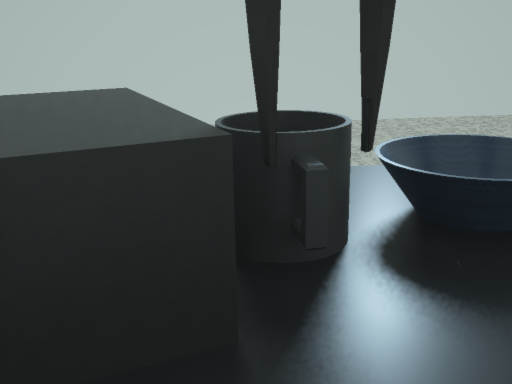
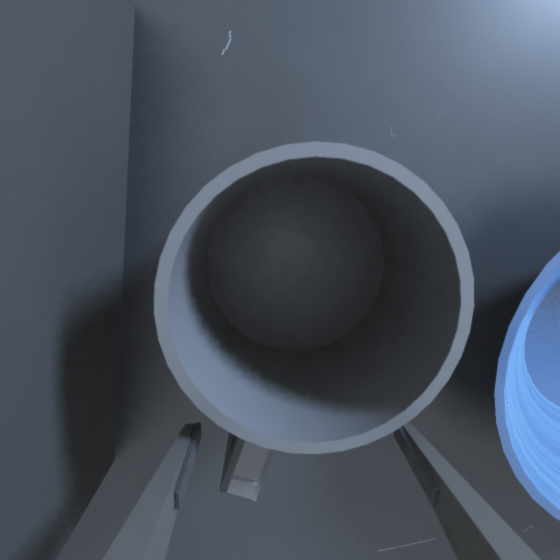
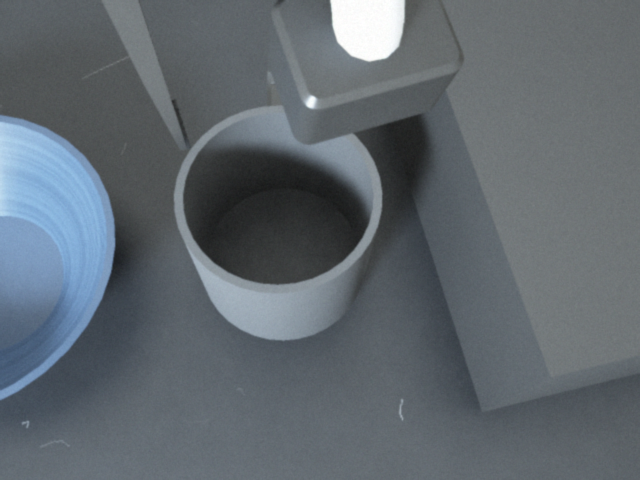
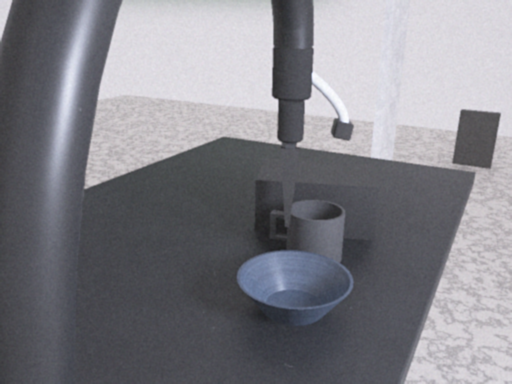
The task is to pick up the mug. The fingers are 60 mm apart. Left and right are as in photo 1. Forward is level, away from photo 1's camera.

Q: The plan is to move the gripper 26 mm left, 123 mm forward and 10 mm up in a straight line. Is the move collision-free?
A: No.
